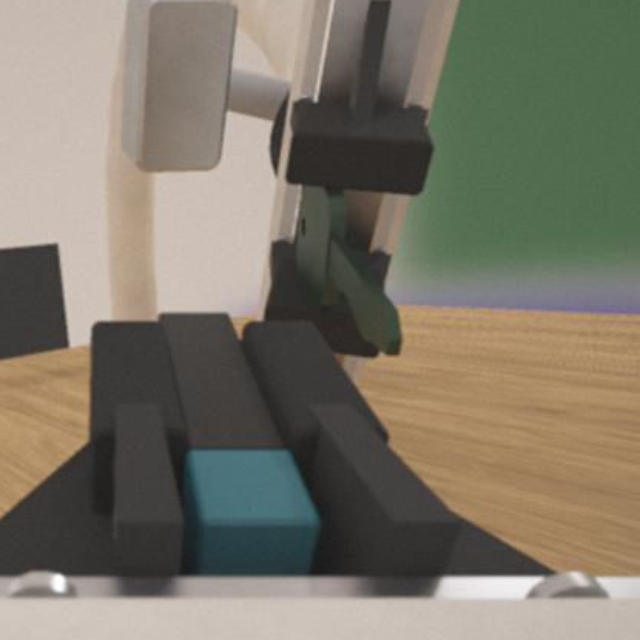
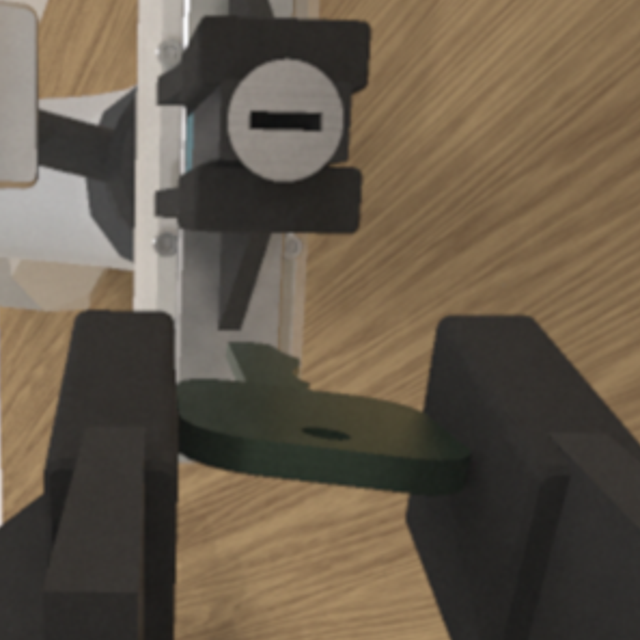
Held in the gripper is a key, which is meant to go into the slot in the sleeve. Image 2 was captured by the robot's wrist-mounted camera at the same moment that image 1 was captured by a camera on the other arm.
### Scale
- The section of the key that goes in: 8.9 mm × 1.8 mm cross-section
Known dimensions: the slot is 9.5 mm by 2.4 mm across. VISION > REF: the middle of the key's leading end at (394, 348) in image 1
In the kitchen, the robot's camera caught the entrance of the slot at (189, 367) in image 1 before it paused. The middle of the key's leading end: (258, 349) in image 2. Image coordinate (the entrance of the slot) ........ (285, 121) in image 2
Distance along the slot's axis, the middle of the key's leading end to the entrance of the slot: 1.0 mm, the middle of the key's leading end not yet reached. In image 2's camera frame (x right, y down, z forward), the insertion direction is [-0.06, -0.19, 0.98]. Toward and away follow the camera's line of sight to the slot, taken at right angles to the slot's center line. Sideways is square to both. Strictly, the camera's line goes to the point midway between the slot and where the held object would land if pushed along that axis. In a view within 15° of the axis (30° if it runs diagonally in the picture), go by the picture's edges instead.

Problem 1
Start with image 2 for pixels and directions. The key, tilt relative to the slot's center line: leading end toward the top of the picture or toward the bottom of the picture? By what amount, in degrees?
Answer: 2 degrees up
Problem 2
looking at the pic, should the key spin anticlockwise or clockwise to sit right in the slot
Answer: anticlockwise
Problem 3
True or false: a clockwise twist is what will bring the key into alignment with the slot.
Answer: False
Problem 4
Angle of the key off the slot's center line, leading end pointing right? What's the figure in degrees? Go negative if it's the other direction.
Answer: 4
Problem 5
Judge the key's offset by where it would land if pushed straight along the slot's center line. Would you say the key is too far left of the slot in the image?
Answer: Yes
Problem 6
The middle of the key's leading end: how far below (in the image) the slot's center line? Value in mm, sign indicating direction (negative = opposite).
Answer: 29.2
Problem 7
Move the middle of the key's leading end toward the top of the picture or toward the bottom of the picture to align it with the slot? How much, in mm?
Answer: 29.2 mm up
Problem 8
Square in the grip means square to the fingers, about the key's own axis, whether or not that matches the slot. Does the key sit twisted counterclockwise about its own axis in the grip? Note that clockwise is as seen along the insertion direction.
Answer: no
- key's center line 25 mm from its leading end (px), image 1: (346, 277)
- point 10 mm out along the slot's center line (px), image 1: (182, 338)
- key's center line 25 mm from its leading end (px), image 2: (281, 386)
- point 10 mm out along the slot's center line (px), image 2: (302, 112)
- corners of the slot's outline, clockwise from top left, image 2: (249, 110), (322, 112), (321, 131), (248, 129)
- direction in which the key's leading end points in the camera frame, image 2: [0.00, -0.22, 0.98]
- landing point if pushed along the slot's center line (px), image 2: (256, 348)
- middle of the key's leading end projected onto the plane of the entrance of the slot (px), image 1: (397, 351)
